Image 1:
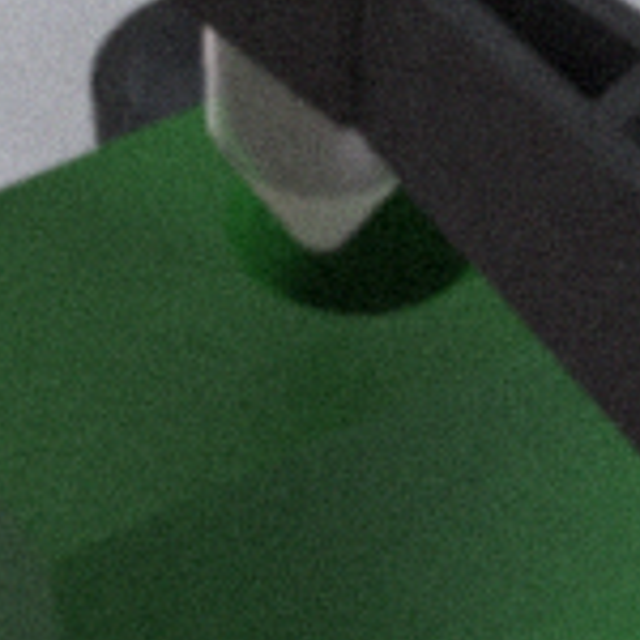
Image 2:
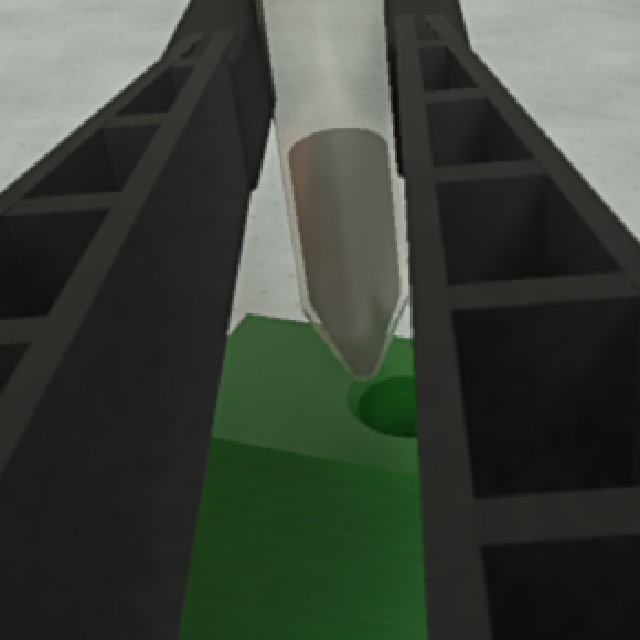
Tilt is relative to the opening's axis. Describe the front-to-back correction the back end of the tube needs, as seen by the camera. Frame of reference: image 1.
Leaning away from the camera

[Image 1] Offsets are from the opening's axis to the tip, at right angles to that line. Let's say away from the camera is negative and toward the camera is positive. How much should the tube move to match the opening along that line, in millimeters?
-7.4 mm

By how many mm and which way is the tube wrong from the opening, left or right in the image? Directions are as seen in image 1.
3.0 mm left

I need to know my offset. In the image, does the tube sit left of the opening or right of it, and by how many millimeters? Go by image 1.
Left of it, 3.0 mm

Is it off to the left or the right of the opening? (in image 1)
left
